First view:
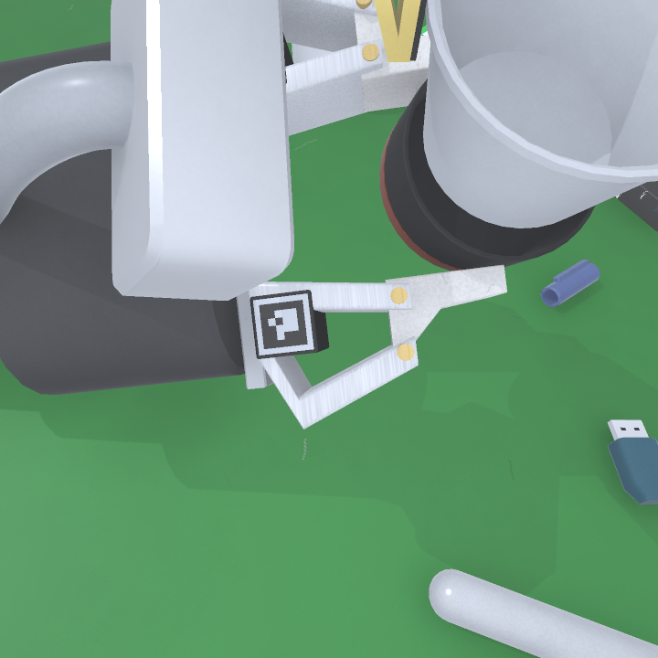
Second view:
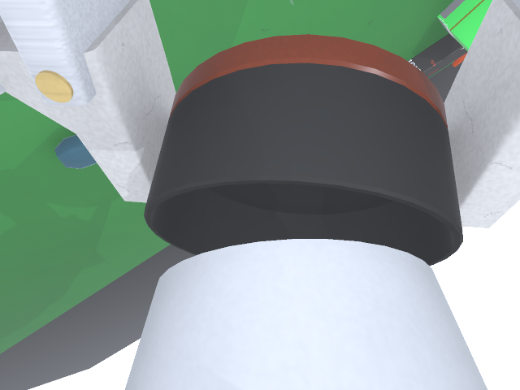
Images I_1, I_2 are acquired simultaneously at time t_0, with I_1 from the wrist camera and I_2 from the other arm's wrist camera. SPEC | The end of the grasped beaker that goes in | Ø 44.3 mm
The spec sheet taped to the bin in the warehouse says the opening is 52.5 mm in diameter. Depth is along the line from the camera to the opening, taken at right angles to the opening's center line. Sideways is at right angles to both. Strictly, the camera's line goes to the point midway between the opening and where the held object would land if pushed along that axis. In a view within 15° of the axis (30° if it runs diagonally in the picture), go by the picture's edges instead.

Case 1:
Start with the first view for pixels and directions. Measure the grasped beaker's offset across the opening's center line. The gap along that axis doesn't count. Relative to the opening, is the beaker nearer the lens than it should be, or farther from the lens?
Nearer
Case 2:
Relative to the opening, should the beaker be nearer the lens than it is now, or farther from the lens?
Farther
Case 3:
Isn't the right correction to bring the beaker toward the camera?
No
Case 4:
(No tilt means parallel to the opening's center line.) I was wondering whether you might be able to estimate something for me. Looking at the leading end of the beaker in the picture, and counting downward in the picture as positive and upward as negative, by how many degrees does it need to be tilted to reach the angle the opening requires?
-10°
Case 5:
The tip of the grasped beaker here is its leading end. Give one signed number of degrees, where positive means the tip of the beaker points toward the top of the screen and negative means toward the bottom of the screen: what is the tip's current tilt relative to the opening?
-10
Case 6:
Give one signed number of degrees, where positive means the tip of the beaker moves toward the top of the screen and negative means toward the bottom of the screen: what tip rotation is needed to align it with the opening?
10
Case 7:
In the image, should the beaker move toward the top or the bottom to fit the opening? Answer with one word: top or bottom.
bottom
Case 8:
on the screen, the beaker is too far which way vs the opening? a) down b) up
b
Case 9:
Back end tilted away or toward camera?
toward
